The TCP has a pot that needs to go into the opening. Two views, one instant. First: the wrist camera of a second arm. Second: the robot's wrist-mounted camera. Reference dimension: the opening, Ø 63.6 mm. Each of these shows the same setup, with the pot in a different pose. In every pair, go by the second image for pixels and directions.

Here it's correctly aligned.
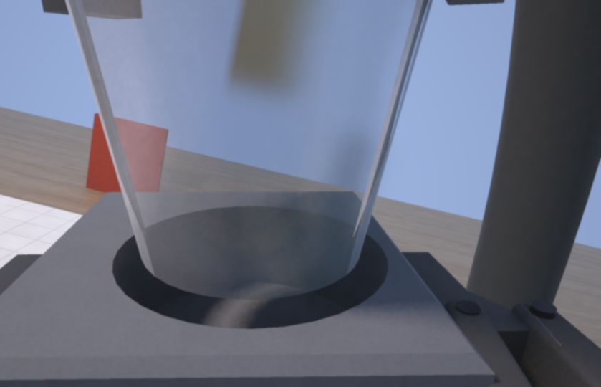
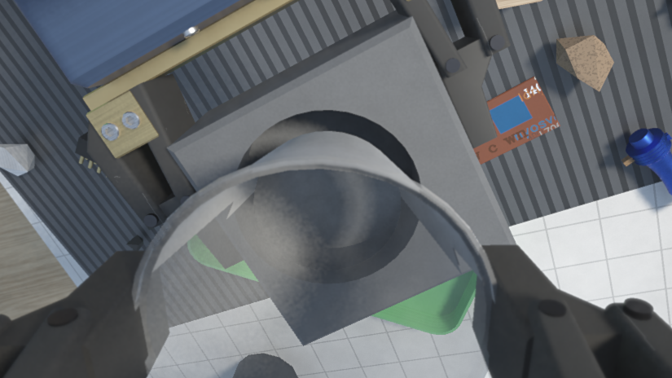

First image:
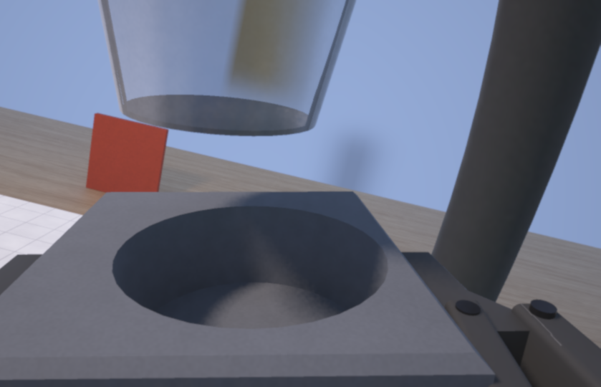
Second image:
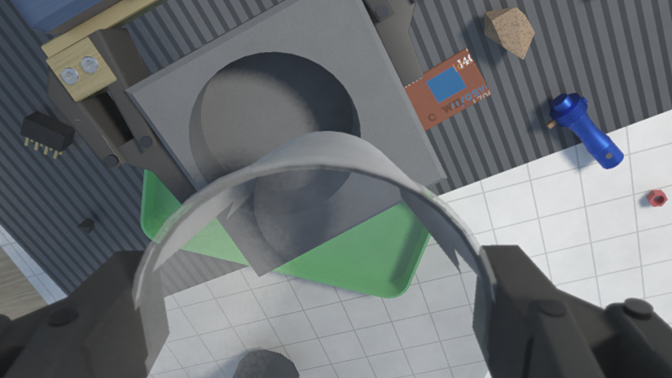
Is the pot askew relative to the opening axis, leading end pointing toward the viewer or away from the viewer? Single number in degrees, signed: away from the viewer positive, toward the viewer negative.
0

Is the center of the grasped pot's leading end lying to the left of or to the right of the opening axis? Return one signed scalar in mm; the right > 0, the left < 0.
16.5
